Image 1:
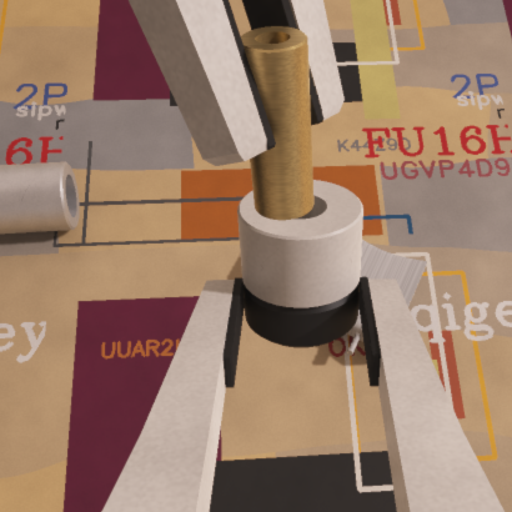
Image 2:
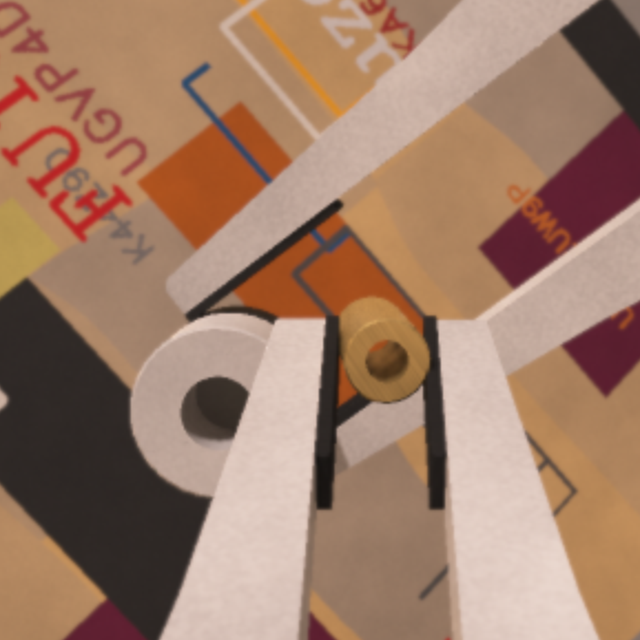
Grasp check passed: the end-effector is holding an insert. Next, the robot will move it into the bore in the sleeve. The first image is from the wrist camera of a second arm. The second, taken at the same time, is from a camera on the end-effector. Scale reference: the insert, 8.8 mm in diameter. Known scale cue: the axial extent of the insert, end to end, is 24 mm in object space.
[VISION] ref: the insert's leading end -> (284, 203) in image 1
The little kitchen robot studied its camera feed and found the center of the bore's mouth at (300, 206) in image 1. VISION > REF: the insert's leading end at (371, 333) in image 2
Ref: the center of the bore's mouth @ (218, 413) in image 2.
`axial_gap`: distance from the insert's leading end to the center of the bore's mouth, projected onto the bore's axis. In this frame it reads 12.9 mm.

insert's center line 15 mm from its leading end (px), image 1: (277, 107)
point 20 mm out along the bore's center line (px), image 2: (196, 447)
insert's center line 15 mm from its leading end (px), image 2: (380, 349)
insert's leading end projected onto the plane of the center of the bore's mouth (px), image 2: (372, 320)
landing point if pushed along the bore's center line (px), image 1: (286, 276)
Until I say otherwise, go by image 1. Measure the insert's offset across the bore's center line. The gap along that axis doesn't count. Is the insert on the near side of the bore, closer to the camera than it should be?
Yes
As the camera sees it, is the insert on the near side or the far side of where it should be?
the near side
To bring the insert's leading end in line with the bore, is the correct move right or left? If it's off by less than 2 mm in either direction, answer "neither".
right
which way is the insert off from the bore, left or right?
left
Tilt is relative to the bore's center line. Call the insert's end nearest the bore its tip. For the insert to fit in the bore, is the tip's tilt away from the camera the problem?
Yes
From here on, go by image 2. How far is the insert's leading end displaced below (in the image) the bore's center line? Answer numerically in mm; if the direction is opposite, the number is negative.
-12.3
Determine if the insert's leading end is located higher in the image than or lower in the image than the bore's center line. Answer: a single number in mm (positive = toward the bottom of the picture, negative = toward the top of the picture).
-12.3
